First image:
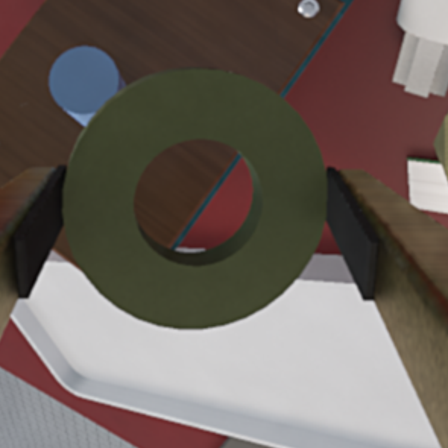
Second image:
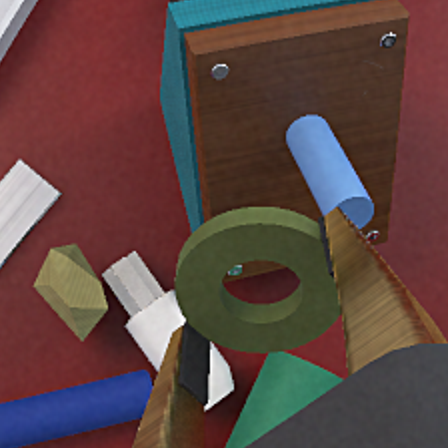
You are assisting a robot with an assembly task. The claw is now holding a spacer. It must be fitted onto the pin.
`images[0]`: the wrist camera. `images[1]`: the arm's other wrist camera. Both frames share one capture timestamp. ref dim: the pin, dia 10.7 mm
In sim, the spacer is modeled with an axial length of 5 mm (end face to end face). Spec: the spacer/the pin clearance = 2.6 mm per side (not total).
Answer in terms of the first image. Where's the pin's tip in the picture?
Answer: (83, 80)
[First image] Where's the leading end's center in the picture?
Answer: (192, 192)
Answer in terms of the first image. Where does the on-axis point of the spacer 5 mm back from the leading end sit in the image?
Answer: (198, 202)
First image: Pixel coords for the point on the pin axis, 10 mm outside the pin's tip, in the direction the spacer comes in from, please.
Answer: (71, 65)
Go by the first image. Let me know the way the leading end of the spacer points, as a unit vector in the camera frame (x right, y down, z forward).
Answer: [-0.14, -0.15, 0.98]
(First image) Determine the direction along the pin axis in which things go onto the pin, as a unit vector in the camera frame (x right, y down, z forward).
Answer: [0.01, 0.13, 0.99]
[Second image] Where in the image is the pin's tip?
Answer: (351, 215)
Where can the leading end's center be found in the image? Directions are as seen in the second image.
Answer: (261, 274)
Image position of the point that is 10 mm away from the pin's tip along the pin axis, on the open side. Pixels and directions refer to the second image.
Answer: (368, 247)
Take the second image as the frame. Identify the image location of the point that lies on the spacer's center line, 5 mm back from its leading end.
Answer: (261, 291)
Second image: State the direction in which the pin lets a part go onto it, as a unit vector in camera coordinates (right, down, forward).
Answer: [-0.32, -0.67, 0.67]
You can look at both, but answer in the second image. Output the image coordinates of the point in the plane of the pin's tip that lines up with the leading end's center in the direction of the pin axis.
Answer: (241, 225)
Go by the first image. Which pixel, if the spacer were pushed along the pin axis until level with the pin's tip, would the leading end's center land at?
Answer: (193, 196)
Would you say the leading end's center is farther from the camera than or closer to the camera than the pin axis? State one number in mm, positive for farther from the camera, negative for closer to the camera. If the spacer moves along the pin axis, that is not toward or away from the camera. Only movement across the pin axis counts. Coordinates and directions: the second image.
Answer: -11.6
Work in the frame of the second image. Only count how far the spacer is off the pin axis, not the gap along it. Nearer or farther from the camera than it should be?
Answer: nearer
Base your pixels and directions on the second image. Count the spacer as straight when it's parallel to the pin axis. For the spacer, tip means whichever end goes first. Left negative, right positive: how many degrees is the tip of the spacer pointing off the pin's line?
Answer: 13°
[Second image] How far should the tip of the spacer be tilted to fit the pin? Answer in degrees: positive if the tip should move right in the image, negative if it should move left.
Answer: -13°
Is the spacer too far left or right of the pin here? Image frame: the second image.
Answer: left
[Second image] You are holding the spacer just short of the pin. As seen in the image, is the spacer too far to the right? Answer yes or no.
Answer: No
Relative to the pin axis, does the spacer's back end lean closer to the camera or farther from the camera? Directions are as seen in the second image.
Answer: closer
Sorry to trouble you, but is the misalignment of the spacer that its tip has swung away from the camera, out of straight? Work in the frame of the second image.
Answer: Yes
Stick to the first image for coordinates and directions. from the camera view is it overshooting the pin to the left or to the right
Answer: to the right
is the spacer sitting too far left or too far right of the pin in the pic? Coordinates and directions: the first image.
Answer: too far right
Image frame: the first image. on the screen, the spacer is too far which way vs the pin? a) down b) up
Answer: a
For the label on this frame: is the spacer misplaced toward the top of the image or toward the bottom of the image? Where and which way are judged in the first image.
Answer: Bottom
